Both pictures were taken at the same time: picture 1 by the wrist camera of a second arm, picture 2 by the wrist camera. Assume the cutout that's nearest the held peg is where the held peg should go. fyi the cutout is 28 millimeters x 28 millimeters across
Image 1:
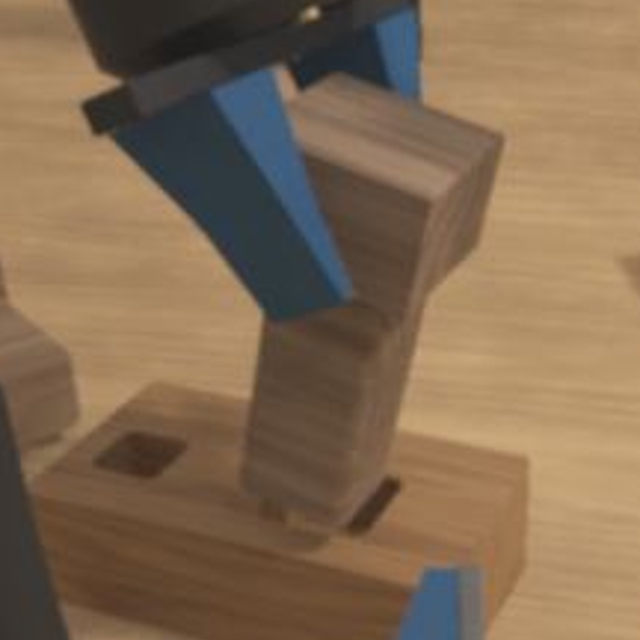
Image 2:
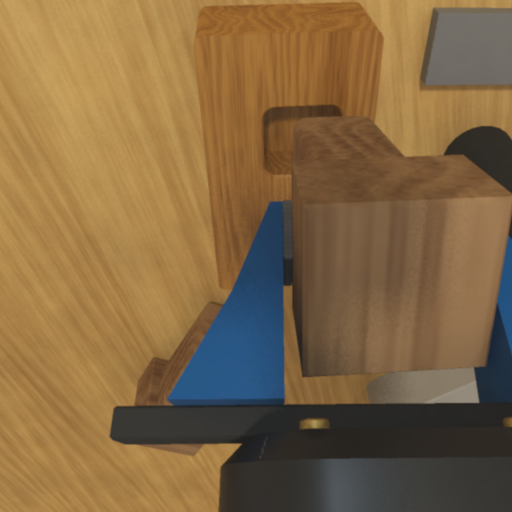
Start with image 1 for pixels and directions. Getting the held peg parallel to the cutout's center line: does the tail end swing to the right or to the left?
Left

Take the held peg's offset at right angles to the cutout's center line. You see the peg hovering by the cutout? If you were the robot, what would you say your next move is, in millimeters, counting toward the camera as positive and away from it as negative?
-9 mm

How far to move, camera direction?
9 mm away from the camera.

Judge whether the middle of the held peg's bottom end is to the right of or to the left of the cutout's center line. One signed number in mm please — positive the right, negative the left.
-4

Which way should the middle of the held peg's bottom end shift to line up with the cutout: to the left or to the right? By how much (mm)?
Right, 4 mm

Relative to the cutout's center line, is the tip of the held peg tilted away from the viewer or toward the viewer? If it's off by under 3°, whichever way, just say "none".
Away

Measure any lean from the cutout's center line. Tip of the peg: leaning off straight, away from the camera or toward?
Away
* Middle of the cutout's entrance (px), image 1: (330, 496)
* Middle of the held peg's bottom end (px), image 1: (312, 477)
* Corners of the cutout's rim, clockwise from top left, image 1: (305, 457), (406, 479), (359, 539), (252, 514)
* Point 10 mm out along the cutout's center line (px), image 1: (328, 461)
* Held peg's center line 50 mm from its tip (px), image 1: (349, 290)
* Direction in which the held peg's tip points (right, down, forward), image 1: [-0.20, 0.75, 0.63]
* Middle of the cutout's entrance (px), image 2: (302, 142)
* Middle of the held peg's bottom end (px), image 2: (333, 156)
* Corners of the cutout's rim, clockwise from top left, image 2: (262, 109), (343, 105), (338, 173), (264, 176)
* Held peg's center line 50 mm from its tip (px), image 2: (364, 217)
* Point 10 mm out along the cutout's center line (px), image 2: (305, 157)
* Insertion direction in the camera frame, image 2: [-0.08, -0.58, 0.81]
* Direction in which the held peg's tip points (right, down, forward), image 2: [-0.07, -0.38, 0.92]
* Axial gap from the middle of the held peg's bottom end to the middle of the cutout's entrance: 11 mm
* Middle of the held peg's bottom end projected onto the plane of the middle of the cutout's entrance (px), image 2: (328, 140)
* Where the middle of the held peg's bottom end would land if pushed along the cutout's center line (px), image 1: (315, 517)
